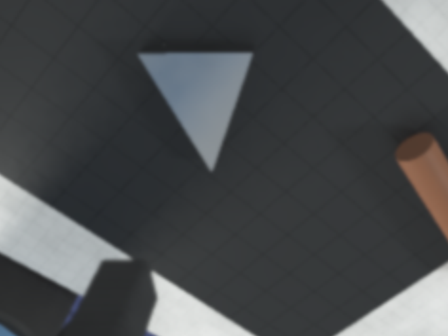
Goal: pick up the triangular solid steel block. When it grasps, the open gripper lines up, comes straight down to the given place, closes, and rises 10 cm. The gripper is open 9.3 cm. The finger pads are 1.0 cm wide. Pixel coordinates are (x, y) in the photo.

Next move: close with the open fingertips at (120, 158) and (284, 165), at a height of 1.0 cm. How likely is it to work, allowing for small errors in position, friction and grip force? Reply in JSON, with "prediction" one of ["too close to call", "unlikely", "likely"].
{"prediction": "too close to call"}
